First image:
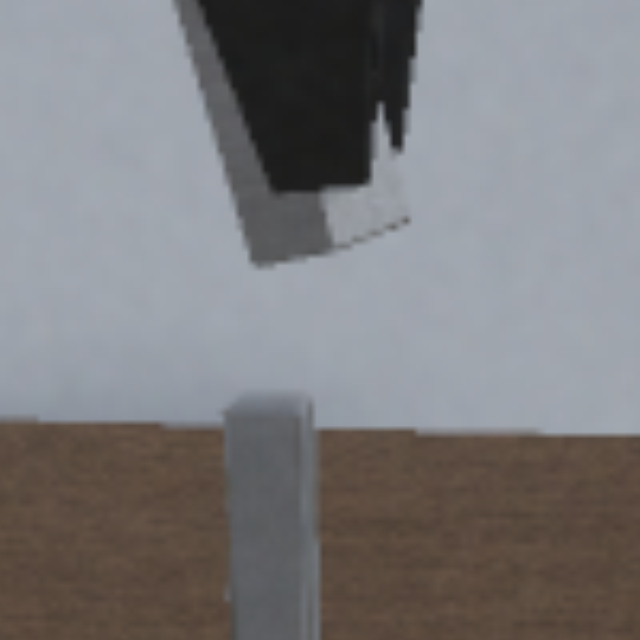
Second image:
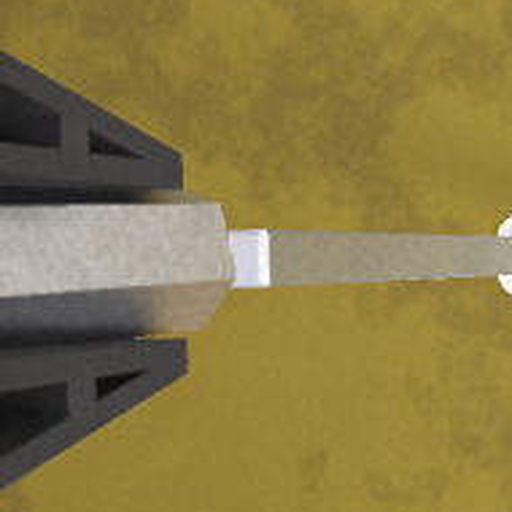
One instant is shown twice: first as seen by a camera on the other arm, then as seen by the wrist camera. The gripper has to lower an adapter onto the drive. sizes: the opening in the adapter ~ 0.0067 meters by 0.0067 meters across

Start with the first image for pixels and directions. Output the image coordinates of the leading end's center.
[330, 238]
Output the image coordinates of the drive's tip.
[268, 399]
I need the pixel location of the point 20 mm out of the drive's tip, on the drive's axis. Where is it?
[260, 143]
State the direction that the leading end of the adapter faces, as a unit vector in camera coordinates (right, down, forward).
[0.29, 0.94, 0.20]
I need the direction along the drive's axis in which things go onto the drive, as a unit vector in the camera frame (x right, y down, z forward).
[0.04, 0.98, 0.22]
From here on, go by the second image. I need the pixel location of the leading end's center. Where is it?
[189, 256]
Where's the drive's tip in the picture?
[238, 258]
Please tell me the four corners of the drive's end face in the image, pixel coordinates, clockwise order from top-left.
[216, 235], [259, 233], [260, 282], [217, 283]
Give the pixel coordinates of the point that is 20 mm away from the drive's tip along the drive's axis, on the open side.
[76, 260]
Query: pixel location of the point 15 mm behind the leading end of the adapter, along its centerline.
[17, 265]
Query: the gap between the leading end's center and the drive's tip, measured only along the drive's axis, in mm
13 mm
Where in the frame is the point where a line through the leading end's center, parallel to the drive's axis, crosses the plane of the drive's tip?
[280, 255]
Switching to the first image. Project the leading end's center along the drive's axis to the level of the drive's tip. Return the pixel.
[334, 399]
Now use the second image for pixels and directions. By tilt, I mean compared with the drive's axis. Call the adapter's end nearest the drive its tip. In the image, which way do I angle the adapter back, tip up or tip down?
Tip down
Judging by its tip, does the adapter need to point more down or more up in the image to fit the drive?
down
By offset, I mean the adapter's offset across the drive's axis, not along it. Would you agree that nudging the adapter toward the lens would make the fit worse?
Yes
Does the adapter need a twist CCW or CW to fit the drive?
It needs an 18° twist CCW.
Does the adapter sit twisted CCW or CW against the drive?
It sits twisted 18° CW.
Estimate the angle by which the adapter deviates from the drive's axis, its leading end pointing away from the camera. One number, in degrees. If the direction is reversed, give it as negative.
-14
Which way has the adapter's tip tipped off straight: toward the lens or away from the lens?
Toward the lens, by 14°.
